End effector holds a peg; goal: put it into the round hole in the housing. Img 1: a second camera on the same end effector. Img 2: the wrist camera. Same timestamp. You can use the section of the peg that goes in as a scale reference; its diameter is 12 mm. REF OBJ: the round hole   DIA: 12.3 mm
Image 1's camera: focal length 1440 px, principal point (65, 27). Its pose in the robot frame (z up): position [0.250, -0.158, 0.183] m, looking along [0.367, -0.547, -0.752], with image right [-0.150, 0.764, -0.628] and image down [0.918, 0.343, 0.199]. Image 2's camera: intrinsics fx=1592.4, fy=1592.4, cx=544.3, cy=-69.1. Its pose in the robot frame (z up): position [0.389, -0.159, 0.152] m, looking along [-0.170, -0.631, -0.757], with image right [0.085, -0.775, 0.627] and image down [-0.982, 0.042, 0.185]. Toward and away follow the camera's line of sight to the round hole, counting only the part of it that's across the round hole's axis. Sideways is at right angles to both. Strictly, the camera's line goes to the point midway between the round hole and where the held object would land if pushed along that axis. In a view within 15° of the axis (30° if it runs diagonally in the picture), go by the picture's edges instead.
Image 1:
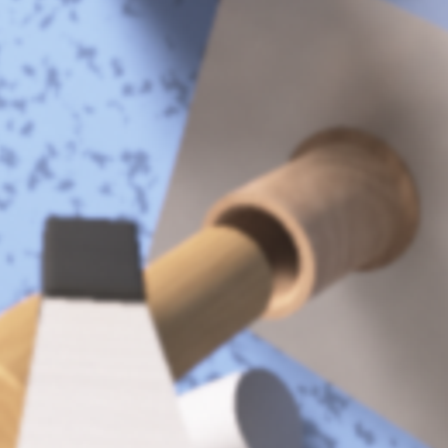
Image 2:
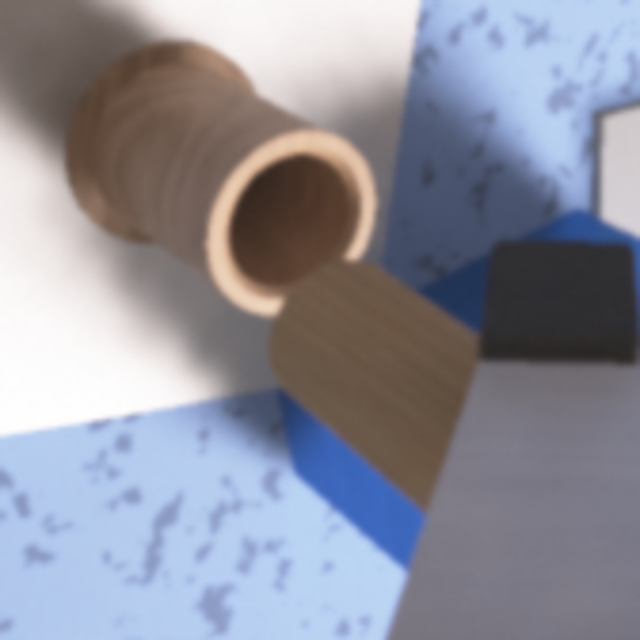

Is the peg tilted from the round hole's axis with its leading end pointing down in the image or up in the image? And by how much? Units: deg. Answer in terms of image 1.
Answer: Up, 3 deg
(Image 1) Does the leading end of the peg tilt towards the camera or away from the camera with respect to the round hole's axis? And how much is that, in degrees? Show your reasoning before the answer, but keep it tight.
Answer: Leading end at (235, 271)
30 mm back along its center line: (87, 376)
If it were straight, that would be at (75, 367)
The difference has a component of 5.0 px towards the camera
At about 6.88 px/mm, that's 5.0 / 6.88 = 0.7 mm
Its tail end leans asin(0.7 / 30) = 1° that way, so its leading end points away from the camera
So: Away, 1 deg
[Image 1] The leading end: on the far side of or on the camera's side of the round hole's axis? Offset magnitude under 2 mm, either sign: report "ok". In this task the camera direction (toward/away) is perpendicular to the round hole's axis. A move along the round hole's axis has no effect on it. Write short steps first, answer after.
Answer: Image 1: leading end at (235, 271), round hole at (255, 256)
Image 2: leading end at (326, 323), round hole at (294, 223)
Let g be the gap along the axis, d the offset away from image 1's camera, and s the offset downward in image 1
s ≈ 0.3 mm
In image 1 it looks 2.9 mm out along the axis: 0.62 g + 0.79 d = 2.9
In image 2 it looks 5.3 mm across the axis (down is positive): -1.0 d - 0.04 s = 5.3
Solving: g = 11.4 mm, d = -5.3 mm
So: Camera's side
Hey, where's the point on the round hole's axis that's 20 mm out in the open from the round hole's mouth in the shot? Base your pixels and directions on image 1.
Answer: (163, 311)
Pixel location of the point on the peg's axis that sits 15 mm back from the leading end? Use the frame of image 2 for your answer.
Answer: (424, 399)
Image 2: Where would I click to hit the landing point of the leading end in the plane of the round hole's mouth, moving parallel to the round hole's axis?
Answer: (256, 273)
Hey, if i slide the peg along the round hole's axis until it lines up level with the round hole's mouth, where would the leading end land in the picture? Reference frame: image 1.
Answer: (285, 240)
